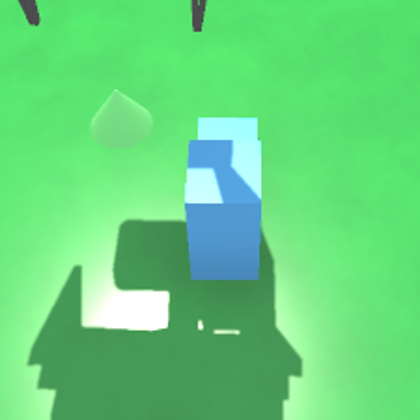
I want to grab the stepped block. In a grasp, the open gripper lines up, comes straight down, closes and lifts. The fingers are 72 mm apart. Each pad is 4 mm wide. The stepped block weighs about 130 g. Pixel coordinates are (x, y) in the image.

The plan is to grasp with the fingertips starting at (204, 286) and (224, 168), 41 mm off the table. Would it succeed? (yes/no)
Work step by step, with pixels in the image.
Way in: clear.
The fingers overlap it by 29 mm from their tips.
Width at the pads: 40 mm
Once gripped, the pads press on it about 5° from head-on.
Weight: about 130 g
Center of mass: (225, 198), 16 mm horizontally from the middle of where it's gripped
The pads can hold that.
Answer: yes
